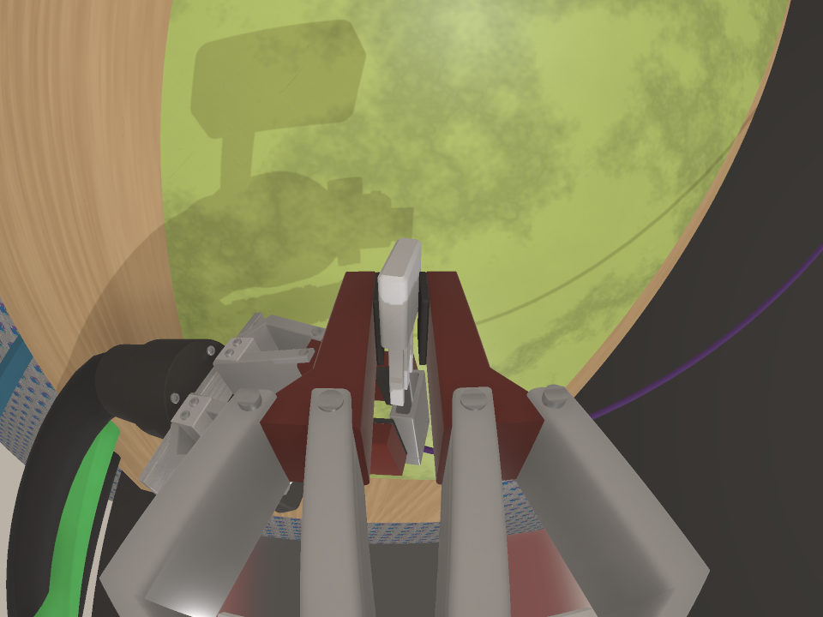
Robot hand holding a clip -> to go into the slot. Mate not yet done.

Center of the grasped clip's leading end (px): (402, 385)
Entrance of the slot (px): (407, 391)
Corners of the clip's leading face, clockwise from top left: (401, 367), (412, 368), (403, 406), (390, 404)
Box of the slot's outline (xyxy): [394, 371, 419, 414]
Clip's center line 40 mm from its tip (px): (401, 281)
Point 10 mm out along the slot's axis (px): (404, 372)
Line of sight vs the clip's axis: 42 degrees
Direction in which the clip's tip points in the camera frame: [-0.01, 0.81, 0.58]
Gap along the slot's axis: 9.1 mm
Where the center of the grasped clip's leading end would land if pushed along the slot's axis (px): (405, 402)
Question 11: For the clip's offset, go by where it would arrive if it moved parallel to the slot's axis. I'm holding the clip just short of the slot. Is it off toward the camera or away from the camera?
It's off toward the camera.
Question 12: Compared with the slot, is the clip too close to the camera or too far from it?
Too close
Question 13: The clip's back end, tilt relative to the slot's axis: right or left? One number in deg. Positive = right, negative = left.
+6
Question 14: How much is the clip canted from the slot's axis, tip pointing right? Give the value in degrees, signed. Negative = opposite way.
-6
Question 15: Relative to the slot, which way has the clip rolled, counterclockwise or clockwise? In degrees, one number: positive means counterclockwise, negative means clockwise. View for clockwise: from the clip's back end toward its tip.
+1
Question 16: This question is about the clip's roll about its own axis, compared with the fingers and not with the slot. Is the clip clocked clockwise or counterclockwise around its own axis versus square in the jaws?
Clockwise
